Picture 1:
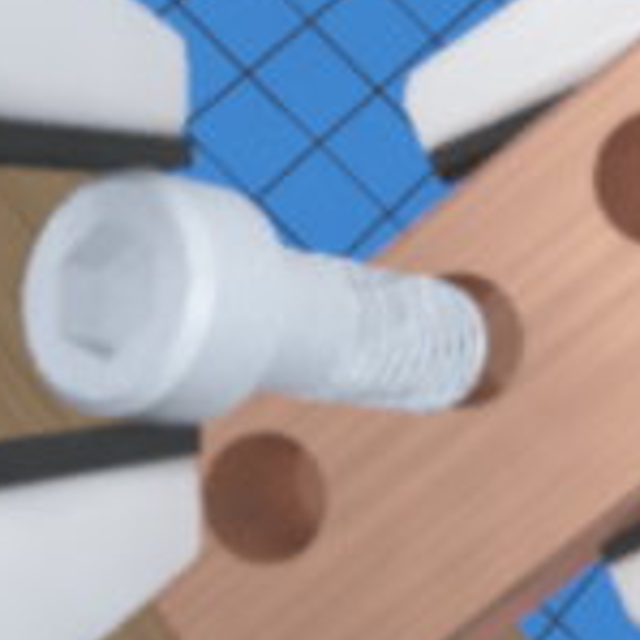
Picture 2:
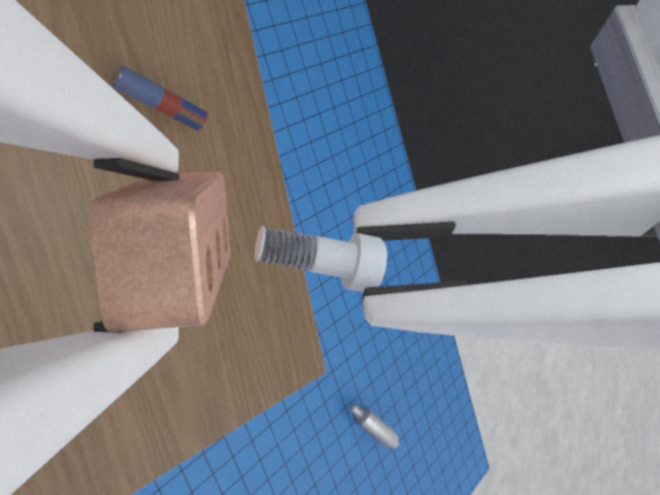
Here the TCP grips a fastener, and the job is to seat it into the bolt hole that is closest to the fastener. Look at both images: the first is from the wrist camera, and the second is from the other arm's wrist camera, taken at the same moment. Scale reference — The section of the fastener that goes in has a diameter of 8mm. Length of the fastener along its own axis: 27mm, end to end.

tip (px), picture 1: (433, 348)
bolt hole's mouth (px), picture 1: (458, 340)
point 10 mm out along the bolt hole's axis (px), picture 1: (398, 346)
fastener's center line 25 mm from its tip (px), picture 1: (132, 294)
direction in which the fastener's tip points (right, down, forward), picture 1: [0.45, 0.15, 0.88]
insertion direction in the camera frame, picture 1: [0.20, 0.01, 0.98]
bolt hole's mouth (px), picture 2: (218, 249)
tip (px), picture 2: (258, 243)
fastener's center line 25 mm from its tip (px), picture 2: (369, 264)
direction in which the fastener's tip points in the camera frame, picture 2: [-0.95, -0.18, -0.25]
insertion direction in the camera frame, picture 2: [-1.00, 0.06, -0.08]
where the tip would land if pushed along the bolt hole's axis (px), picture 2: (217, 246)
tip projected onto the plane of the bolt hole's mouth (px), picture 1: (482, 343)
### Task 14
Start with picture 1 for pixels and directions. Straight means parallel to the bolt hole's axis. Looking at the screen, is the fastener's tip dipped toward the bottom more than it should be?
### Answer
Yes
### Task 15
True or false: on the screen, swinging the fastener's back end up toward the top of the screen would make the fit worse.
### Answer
True
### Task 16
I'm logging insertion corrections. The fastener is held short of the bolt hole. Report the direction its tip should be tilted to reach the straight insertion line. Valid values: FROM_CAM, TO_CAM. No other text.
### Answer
FROM_CAM
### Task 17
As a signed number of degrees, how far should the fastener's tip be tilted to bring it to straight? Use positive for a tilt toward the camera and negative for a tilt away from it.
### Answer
-14.6°
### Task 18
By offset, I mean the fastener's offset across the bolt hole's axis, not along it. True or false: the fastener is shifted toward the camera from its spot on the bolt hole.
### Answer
True
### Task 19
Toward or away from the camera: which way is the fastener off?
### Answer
Toward the camera
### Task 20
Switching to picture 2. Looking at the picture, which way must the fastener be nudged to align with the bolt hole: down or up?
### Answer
Down
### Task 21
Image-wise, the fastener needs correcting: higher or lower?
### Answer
Lower
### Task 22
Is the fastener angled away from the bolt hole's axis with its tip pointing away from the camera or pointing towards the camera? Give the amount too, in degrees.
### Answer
towards, 10.4°
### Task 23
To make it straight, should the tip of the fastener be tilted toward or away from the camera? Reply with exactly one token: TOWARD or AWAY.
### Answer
AWAY
